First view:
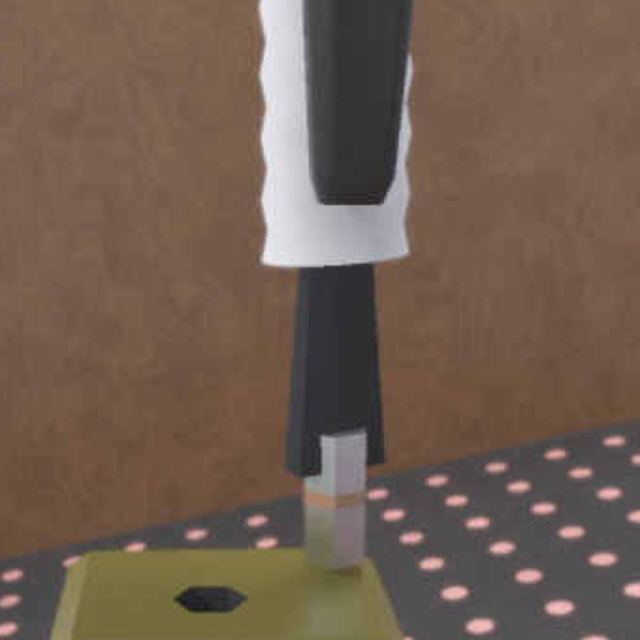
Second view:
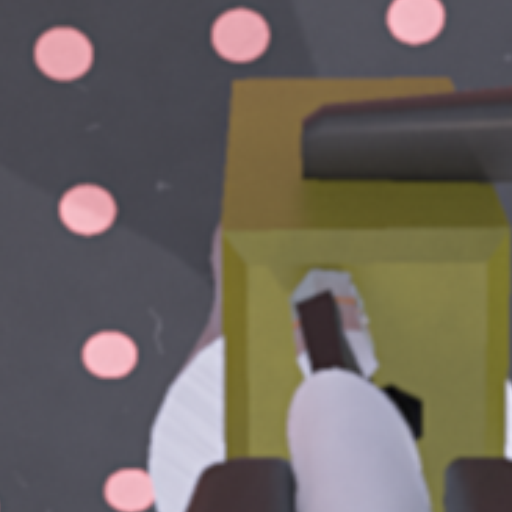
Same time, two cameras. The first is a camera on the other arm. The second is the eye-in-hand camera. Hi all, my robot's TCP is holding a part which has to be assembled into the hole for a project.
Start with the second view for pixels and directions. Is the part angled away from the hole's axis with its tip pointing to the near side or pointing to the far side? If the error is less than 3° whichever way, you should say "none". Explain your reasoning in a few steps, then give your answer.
If it were straight, the part would be seen about 21° from end-on
It's seen about 23° from end-on
Its tail end leans 23 - 21 = 2° to the far side, so its tip points to the near side
Answer: none
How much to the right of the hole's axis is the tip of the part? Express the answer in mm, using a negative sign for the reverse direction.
-3.5
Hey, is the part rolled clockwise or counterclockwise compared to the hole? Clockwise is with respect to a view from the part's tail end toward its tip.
counterclockwise
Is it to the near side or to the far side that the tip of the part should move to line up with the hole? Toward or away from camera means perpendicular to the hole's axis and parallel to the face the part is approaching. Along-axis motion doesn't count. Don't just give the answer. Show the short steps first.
The second view: tip at (325, 300), hole at (390, 419)
The first view: tip at (334, 557), hole at (210, 598)
Let g be the gap along the axis, d the offset away from the second view's camera, and s the offset to the right in the second view
s ≈ -3.5 mm
In the second view it looks -8.7 mm out along the axis: 0.43 g + 0.9 d + 0.03 s = -8.7
In the first view it looks 3.1 mm out along the axis: 0.92 g - 0.05 d - 0.39 s = 3.1
Solving: g = 1.3 mm, d = -10.2 mm
Answer: far side
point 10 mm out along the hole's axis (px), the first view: (209, 468)
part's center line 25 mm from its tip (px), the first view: (336, 231)
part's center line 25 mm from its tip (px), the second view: (358, 471)
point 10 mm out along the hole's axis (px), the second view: (400, 485)
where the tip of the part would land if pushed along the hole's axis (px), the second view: (325, 293)
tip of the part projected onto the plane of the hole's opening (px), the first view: (334, 573)
